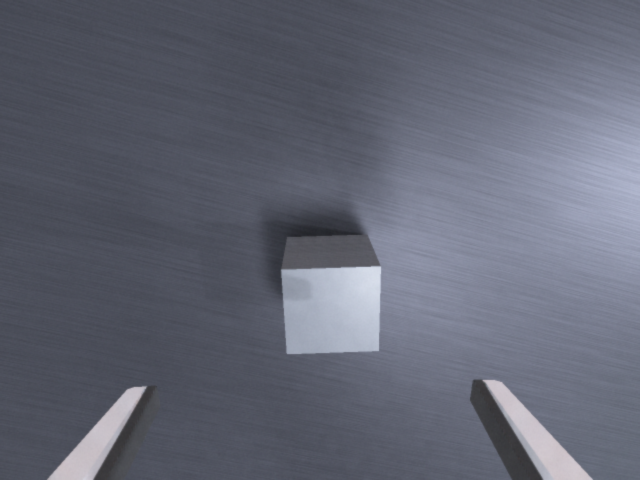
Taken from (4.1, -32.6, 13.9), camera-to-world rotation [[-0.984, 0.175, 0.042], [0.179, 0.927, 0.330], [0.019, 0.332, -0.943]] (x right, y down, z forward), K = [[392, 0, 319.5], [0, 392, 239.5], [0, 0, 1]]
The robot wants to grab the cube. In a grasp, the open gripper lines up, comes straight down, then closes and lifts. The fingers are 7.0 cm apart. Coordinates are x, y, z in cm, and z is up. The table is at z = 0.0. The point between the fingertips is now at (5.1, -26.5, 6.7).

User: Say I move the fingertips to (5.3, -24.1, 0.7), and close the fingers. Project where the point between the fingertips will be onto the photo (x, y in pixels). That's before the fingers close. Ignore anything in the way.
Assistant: (321, 335)

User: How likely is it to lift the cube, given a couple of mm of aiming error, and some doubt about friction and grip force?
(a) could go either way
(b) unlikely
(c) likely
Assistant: b

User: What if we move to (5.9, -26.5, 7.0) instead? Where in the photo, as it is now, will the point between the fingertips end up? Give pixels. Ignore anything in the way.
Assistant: (282, 408)

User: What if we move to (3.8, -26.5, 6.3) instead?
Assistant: (370, 371)

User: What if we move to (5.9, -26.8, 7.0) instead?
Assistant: (278, 398)

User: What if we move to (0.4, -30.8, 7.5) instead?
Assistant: (548, 173)

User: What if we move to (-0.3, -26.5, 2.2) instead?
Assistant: (478, 270)
